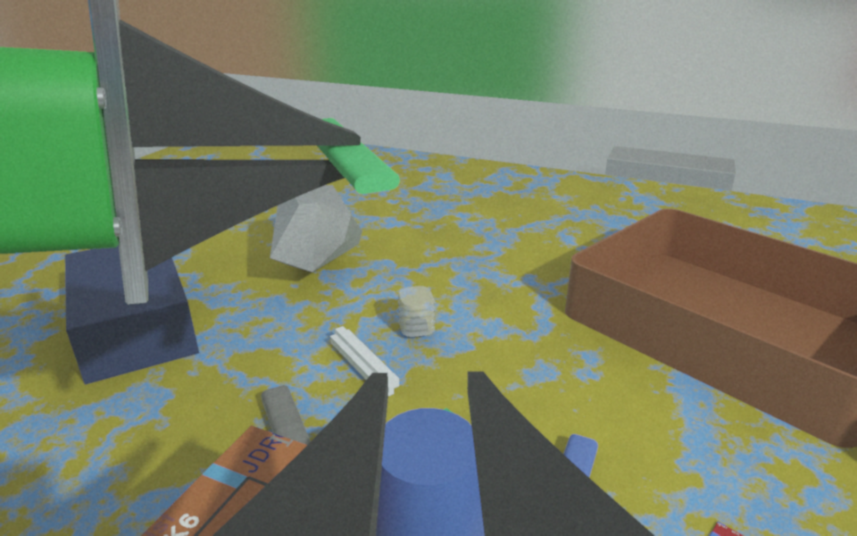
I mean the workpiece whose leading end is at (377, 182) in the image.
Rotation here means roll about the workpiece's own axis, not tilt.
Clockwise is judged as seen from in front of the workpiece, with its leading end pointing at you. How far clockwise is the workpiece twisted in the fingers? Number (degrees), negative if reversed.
-7
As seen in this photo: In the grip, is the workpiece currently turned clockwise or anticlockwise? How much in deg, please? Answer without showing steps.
7° anticlockwise
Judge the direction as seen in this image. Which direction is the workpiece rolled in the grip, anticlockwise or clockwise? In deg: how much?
7° anticlockwise
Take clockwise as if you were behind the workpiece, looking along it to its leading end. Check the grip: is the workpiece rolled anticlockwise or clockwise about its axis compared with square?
Clockwise
